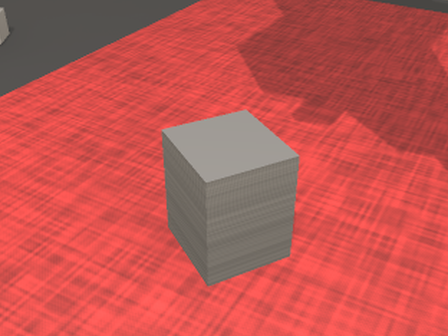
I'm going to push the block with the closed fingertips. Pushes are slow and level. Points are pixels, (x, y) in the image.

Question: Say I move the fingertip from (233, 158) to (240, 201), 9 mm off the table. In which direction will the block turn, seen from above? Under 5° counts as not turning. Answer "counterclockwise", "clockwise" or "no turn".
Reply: clockwise
